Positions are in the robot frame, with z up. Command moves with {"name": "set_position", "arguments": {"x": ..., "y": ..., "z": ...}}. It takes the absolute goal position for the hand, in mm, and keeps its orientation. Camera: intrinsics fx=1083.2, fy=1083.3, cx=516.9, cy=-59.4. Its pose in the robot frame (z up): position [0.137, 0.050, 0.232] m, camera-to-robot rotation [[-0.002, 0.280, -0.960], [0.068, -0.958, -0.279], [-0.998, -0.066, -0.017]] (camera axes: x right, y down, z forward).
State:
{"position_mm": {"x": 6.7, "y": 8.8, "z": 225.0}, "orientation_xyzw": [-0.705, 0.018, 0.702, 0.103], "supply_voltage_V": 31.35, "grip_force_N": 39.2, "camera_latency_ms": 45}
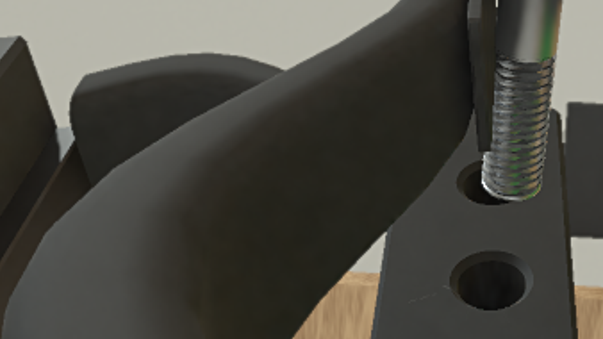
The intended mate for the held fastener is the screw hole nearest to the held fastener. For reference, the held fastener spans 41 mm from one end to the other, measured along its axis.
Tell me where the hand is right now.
{"x": 6.7, "y": 8.8, "z": 225.0}
